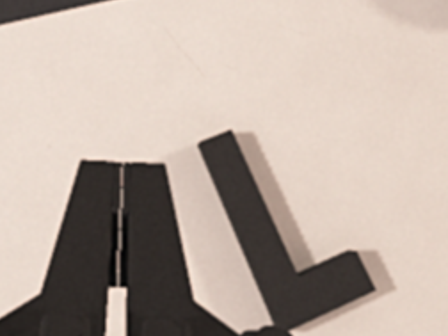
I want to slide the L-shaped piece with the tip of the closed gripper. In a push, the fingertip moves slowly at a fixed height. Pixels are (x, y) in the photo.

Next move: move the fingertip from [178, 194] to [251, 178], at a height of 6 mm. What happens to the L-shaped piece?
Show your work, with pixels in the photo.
In the photo, it goes mostly right.
The center of mass is at [272, 238].
The push's line passes above the center of mass.
Pushing right, above the center of mass, turns it clockwise.
Answer: It slides, and turns clockwise by about 30° (seen from above).
